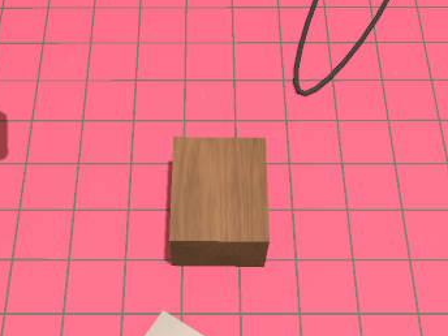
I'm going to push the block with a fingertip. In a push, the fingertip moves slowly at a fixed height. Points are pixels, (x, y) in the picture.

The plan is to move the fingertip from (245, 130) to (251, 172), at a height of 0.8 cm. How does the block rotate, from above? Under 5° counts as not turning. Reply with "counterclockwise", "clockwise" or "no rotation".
clockwise

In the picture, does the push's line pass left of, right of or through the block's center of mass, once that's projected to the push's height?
Right of it

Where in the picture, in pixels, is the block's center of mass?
(218, 201)

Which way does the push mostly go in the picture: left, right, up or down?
down
